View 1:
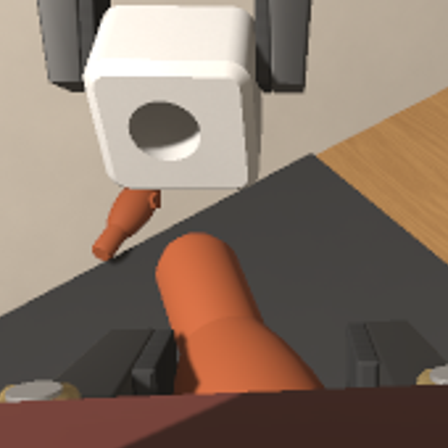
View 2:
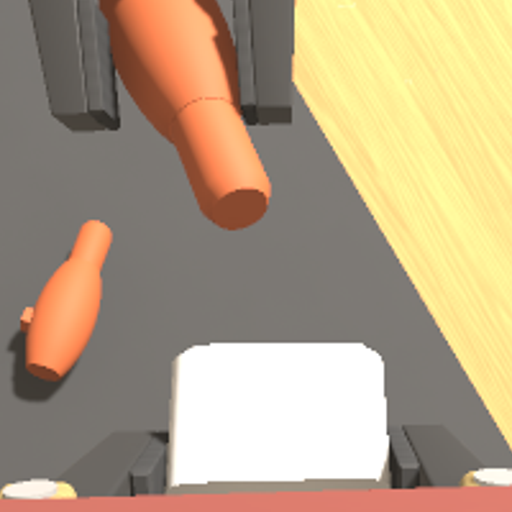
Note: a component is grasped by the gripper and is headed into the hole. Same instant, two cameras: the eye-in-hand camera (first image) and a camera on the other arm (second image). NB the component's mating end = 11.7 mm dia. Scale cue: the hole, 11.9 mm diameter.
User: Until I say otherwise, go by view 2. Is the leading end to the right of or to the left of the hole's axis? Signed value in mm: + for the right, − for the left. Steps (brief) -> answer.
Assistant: Leading end at [240, 209], hole at [292, 382]
Gap along the axis ≈ 30.7 mm
Pushed straight in, it lands at [237, 382]
Its miss has a component of 55.0 px to the left
Scale that way ≈ 7.19 px/mm
Offset = 55.0 / 7.19 = 7.6 mm
Answer: -7.6
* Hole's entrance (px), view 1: [164, 131]
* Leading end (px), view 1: [193, 257]
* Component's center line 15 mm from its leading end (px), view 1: [219, 331]
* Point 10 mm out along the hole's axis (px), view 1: [157, 168]
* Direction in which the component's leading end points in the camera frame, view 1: [-0.37, -0.70, 0.61]
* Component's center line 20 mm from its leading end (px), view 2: [202, 119]
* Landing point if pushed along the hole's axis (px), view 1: [210, 130]
